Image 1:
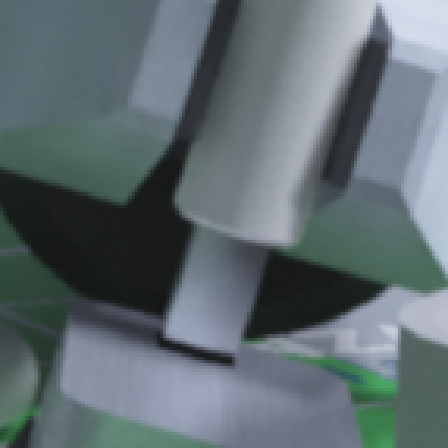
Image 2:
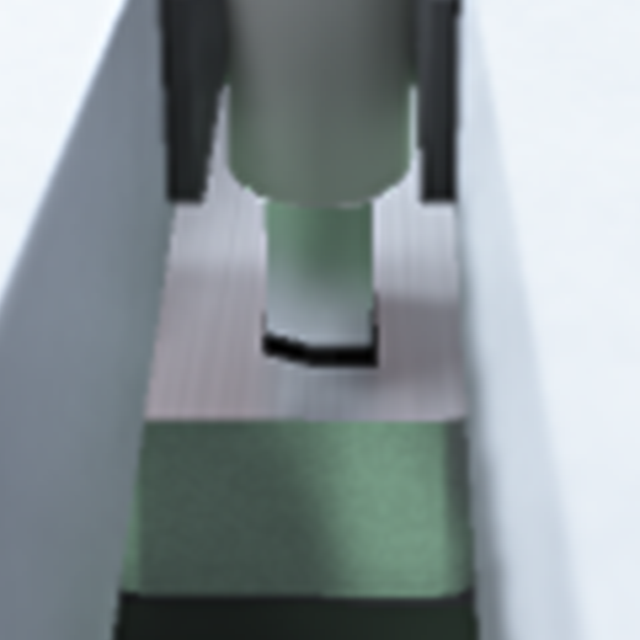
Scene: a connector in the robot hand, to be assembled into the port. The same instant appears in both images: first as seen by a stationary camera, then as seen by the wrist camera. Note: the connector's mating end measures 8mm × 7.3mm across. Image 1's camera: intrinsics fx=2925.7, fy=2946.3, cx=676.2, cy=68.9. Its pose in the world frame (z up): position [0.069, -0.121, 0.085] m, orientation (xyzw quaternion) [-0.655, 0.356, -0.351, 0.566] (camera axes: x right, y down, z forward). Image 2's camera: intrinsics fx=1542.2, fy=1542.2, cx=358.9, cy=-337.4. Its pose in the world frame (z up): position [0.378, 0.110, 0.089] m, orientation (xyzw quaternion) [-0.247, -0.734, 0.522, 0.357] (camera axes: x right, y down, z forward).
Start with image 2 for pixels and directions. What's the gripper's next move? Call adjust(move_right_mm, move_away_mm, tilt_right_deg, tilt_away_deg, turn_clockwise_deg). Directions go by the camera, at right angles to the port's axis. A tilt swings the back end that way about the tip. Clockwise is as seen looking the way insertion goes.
adjust(0.0, -0.3, 0, 0, 0)
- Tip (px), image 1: (199, 340)
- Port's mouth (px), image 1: (195, 350)
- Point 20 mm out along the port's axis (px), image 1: (258, 157)
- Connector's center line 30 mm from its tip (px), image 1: (292, 50)
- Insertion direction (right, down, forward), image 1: [-0.32, 0.95, 0.06]
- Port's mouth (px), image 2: (320, 326)
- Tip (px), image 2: (320, 310)
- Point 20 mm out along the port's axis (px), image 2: (319, 65)
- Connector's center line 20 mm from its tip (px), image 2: (320, 48)
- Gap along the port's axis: 1 mm
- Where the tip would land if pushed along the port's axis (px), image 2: (320, 324)
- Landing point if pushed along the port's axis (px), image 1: (195, 350)
